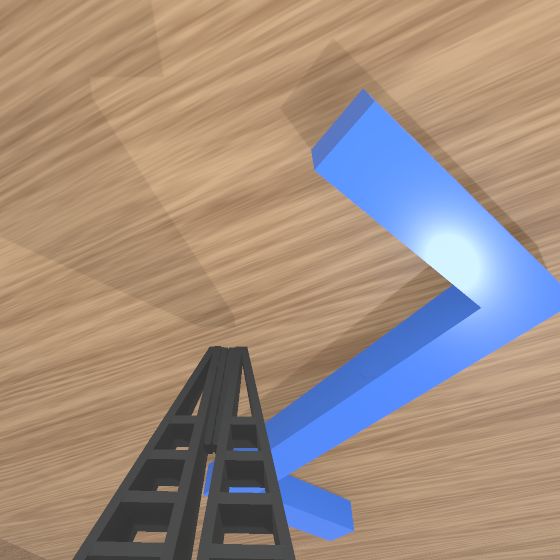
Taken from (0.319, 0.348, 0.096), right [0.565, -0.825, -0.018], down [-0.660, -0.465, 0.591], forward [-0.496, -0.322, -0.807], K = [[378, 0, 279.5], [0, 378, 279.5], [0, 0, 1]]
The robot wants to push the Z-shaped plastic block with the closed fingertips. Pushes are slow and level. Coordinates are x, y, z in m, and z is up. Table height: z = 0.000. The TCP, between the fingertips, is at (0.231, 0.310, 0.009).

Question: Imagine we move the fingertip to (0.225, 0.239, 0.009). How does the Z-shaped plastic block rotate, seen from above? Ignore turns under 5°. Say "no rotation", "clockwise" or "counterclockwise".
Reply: no rotation

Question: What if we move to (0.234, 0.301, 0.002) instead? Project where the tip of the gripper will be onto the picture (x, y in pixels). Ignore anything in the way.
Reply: (258, 341)
